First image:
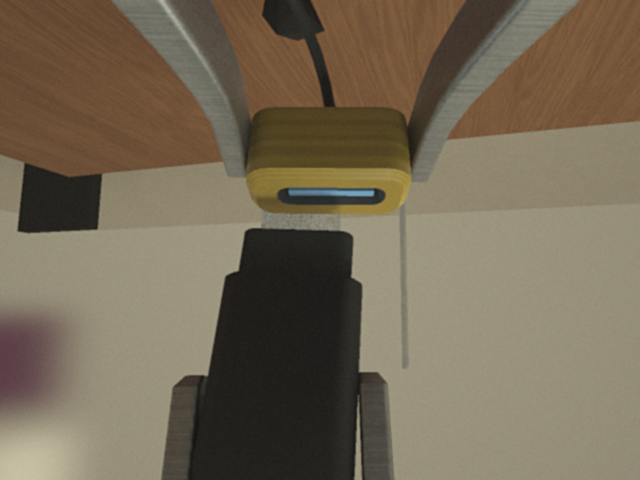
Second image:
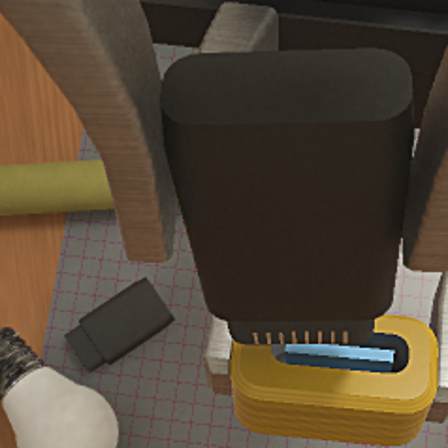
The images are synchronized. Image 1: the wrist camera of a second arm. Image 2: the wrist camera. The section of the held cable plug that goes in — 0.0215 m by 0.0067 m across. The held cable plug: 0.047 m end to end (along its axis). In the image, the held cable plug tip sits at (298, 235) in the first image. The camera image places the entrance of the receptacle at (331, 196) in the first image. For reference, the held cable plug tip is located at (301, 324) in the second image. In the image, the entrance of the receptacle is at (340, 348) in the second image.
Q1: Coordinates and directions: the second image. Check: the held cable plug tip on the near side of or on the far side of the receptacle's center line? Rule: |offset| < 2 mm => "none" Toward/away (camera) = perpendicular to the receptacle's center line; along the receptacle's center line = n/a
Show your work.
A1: The second image: tip at (301, 324), receptacle at (340, 348)
The first image: tip at (298, 235), receptacle at (331, 196)
Let g be the gap along the axis, d the offset away from the second image's camera, and s the offset to the right in the second image
s ≈ -6.3 mm
In the second image it looks 2.6 mm out along the axis: 0.47 g + 0.88 d + 0.05 s = 2.6
In the first image it looks 7.7 mm out along the axis: 0.87 g - 0.49 d + 0.01 s = 7.7
Solving: g = 8.3 mm, d = -1.1 mm
=> none

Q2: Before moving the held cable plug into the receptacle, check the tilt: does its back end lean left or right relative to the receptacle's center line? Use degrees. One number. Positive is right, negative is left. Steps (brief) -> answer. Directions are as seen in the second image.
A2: Tip at (301, 324)
30 mm back along its center line: (292, 196)
If it were straight, that would be at (309, 196)
The difference has a component of 16.2 px left
At about 8.68 px/mm, that's 16.2 / 8.68 = 1.9 mm
Its back end leans asin(1.9 / 30) = 4° that way, so its tip points right
=> -4

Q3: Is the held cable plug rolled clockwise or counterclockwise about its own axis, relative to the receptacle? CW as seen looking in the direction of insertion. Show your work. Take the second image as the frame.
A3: Across its tip, its midline runs from (229, 325) to (374, 324)
Matched to the receptacle, that would run from (229, 320) to (374, 329)
So it's rolled about 5° counterclockwise
=> counterclockwise

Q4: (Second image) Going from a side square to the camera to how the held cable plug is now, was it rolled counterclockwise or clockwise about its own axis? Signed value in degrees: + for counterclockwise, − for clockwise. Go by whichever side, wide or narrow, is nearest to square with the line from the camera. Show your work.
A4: Across its tip, its midline runs from (229, 325) to (374, 324)
Square to the camera, that would run from (229, 329) to (373, 320)
So it's rolled about 4° clockwise
=> -4
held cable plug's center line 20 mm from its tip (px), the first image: (287, 337)
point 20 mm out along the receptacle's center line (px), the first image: (330, 291)
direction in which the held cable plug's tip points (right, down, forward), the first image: [0.08, -0.92, 0.39]
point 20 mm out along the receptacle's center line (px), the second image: (350, 280)
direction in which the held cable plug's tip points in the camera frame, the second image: [0.05, 0.44, 0.89]
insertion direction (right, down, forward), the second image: [-0.01, 0.44, 0.90]
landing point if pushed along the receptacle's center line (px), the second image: (299, 350)
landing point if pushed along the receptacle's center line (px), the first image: (300, 198)
